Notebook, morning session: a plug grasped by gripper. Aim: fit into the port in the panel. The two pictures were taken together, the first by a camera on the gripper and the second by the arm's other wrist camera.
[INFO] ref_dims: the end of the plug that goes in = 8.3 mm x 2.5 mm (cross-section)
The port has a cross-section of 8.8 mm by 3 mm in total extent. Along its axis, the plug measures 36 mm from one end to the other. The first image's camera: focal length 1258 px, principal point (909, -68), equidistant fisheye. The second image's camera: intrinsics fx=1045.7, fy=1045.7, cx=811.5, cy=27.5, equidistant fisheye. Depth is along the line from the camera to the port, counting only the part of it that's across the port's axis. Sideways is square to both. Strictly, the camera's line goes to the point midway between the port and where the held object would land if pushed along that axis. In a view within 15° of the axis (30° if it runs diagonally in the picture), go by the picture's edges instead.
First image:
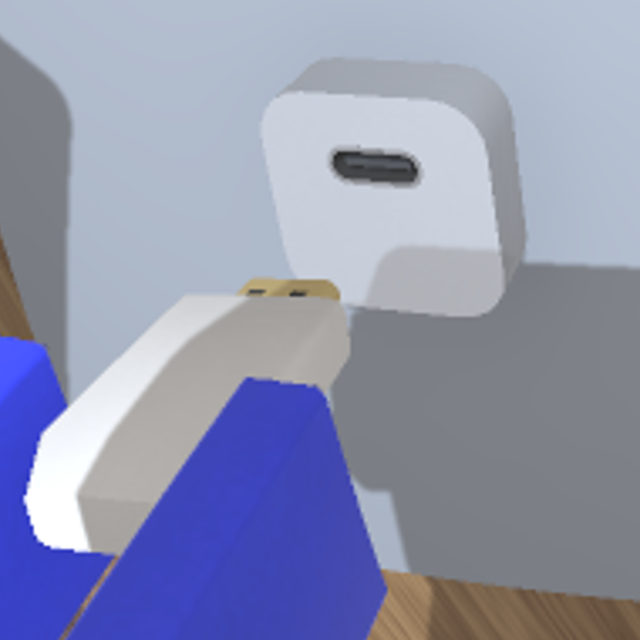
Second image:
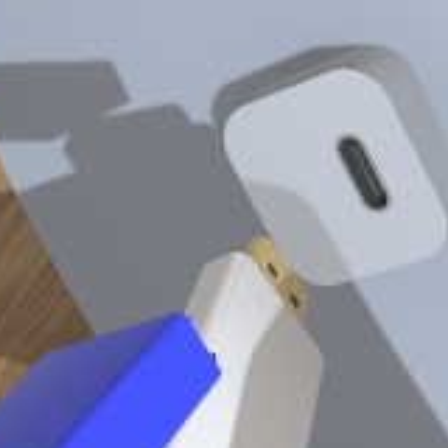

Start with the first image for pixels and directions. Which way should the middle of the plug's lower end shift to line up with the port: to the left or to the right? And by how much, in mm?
Left, 1.0 mm
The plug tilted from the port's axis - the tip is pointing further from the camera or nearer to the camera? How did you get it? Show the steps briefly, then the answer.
If it were straight, the plug would be seen about 43° from end-on
It's seen about 29° from end-on
Its back end leans 43 - 29 = 14° nearer to the camera, so its tip points further from the camera
=> Further
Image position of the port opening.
(374, 167)
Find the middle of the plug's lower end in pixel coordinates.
(292, 292)
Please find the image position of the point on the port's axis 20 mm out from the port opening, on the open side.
(284, 282)
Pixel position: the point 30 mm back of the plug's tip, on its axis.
(146, 471)
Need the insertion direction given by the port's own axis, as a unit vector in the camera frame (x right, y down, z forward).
[0.00, -0.30, 0.96]
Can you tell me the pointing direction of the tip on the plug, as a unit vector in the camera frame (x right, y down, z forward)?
[-0.15, -0.09, 0.98]
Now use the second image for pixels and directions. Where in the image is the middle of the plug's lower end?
(279, 270)
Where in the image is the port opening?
(363, 173)
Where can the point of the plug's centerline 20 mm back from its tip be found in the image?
(235, 411)
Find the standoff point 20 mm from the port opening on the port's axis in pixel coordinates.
(283, 264)
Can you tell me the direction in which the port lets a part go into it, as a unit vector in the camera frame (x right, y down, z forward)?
[0.00, -0.30, 0.96]
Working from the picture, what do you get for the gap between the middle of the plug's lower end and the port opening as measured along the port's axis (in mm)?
19.9 mm
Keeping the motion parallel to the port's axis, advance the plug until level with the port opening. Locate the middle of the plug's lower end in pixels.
(358, 180)
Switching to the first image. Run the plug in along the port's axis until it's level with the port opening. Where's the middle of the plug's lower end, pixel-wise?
(380, 177)
